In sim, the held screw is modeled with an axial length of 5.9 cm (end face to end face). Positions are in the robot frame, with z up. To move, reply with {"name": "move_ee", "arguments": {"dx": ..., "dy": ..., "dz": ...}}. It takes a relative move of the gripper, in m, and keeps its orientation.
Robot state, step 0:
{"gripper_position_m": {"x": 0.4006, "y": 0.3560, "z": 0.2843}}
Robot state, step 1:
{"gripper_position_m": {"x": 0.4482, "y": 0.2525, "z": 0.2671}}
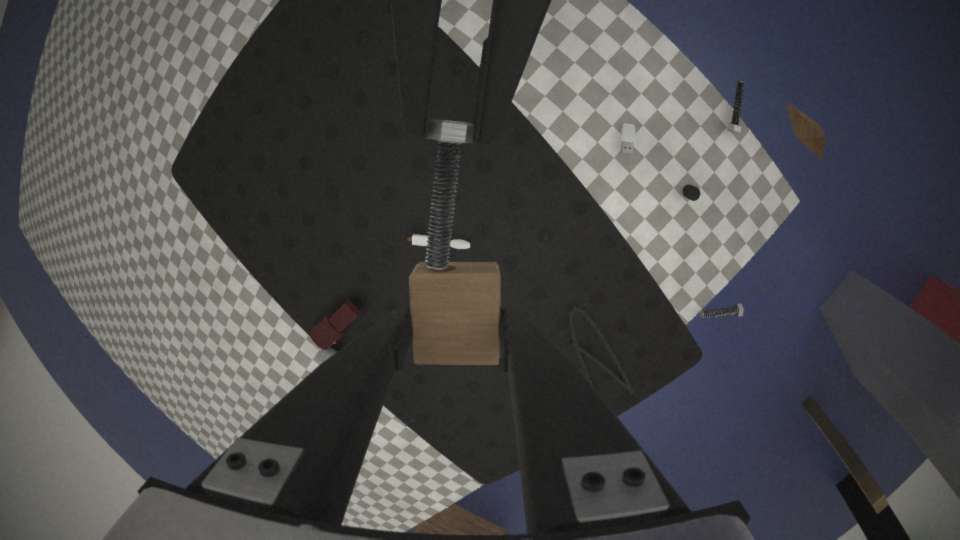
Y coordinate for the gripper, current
0.2525 m

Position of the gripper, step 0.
{"x": 0.4006, "y": 0.3560, "z": 0.2843}
